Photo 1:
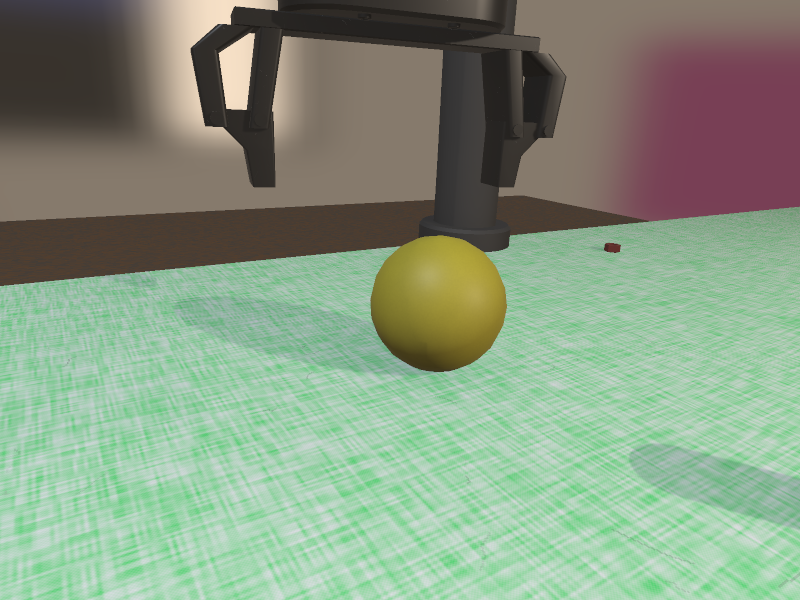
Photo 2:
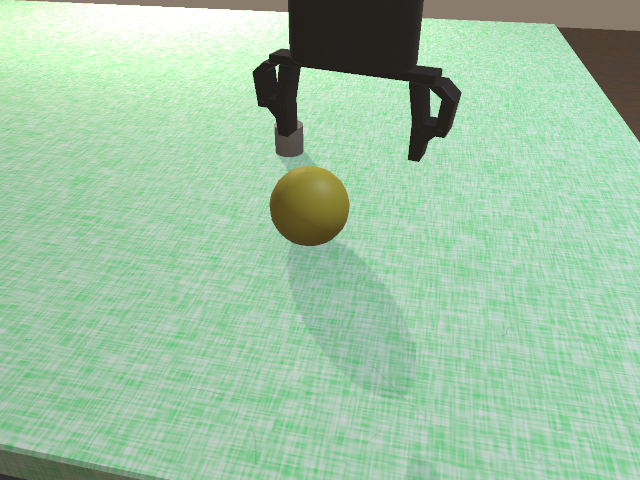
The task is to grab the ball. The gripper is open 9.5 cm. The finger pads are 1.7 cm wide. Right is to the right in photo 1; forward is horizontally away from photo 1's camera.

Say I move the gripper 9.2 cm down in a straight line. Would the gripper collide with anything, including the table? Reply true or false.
true
